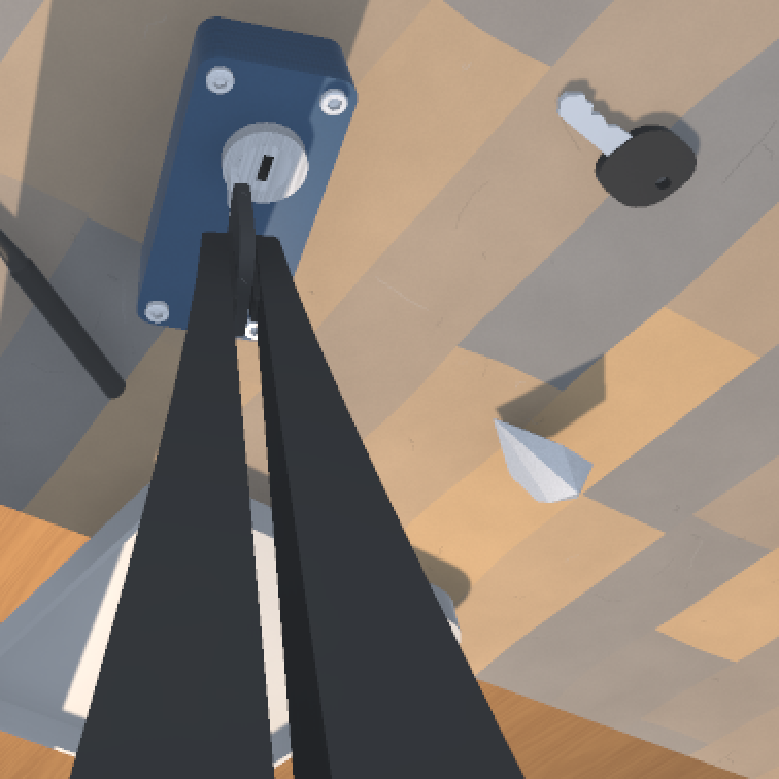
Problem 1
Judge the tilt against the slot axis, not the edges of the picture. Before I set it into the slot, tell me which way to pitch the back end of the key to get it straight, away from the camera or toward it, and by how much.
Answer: Away from the camera by 2°
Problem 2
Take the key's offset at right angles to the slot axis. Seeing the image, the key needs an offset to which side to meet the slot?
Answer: The right
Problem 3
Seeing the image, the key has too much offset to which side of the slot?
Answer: The left
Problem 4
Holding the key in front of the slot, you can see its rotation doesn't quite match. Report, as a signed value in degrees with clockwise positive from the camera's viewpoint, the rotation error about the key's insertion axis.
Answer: -8 degrees
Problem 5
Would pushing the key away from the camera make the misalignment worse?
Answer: No
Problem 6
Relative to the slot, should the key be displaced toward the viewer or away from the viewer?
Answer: Away from the viewer
